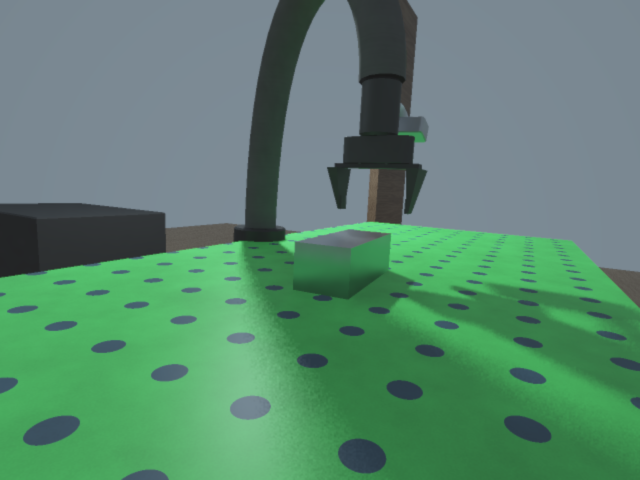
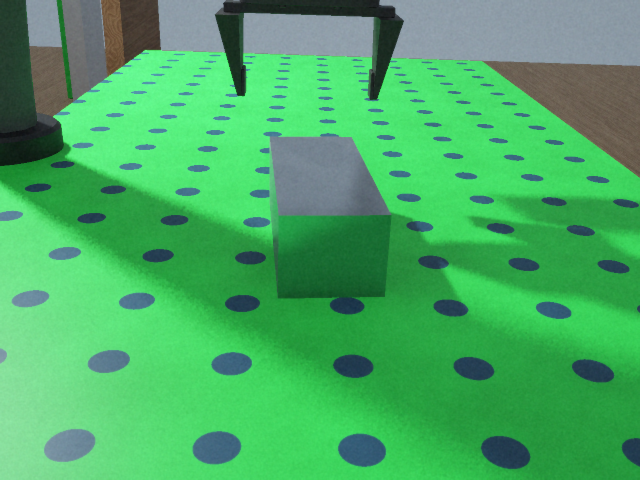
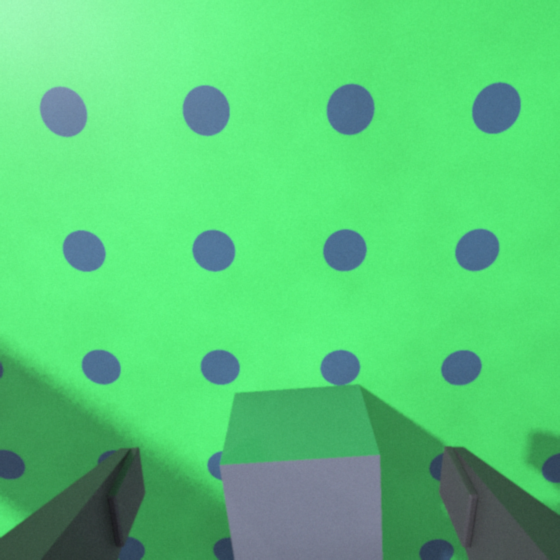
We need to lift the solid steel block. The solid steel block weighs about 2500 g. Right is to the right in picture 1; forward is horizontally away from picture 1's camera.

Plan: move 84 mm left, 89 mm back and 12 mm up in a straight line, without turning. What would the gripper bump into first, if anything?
Nothing
